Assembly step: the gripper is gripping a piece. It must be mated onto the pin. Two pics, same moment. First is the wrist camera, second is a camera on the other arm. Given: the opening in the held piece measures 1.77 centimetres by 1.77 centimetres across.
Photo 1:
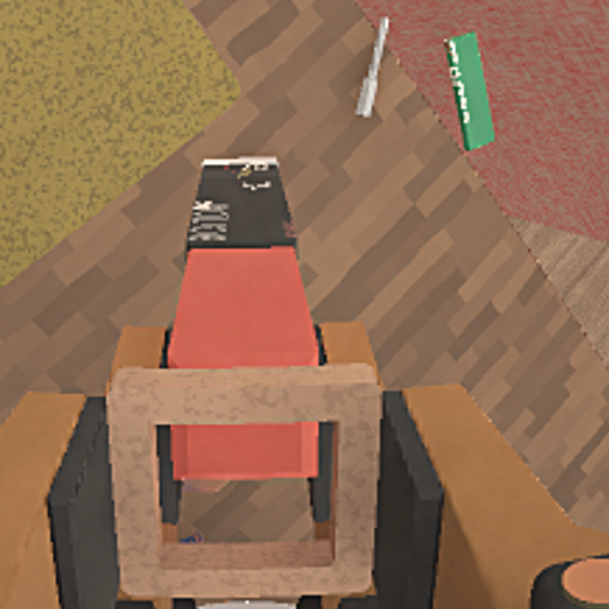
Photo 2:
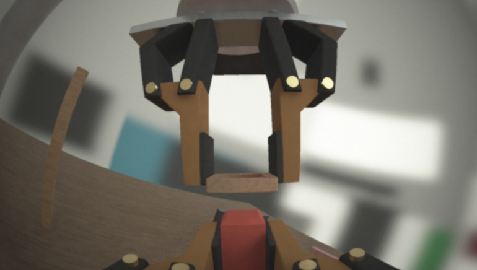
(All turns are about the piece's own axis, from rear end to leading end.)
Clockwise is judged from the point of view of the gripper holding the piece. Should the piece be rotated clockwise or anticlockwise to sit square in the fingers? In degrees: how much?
0.0 deg
